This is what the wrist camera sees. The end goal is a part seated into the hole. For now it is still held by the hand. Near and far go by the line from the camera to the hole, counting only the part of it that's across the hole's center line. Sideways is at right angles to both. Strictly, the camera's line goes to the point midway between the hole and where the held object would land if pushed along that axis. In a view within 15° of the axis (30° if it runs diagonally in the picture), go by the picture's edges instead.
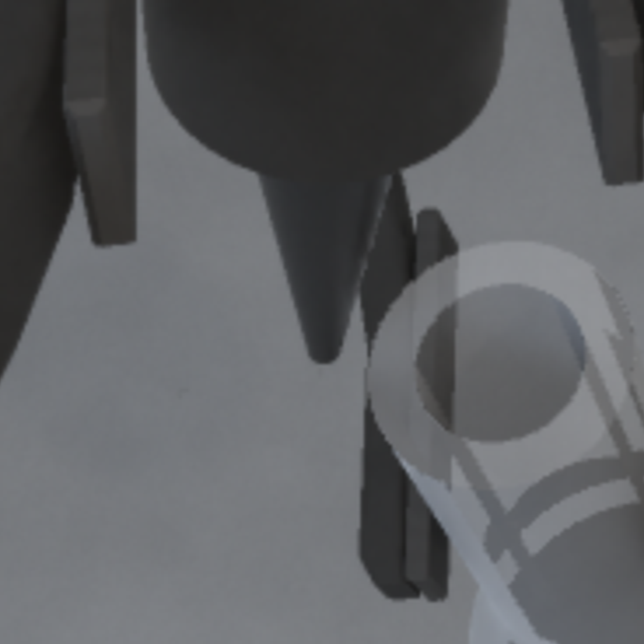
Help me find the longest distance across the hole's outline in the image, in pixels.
175
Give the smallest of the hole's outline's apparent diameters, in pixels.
153
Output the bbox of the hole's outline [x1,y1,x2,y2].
[415, 283, 585, 442]
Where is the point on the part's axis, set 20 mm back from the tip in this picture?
x=325, y=187
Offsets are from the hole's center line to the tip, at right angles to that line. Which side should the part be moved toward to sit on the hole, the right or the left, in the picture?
right
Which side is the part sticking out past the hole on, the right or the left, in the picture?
left
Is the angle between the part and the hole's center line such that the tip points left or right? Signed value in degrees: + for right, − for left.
-15.7
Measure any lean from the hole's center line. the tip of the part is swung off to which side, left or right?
left
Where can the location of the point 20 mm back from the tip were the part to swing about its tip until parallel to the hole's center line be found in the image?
x=232, y=207
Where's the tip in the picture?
x=324, y=349
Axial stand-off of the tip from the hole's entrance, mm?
2 mm
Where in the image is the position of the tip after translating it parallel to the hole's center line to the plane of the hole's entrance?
x=334, y=365
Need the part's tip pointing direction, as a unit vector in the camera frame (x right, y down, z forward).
[-0.11, 0.57, 0.81]
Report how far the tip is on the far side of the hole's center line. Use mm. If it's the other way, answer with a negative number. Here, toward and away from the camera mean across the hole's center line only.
+6
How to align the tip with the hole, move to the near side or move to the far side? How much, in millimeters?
6 mm to the near side
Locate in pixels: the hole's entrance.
x=500, y=361
